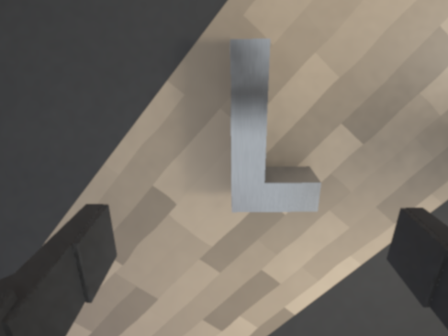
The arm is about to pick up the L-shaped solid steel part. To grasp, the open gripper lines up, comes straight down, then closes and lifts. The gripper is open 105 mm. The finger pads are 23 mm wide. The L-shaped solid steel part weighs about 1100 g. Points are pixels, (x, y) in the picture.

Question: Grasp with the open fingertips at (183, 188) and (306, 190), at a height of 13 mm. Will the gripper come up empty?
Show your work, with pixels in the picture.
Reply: Way in: a finger hits the L-shaped solid steel part at (312, 211).
Answer: Yes.
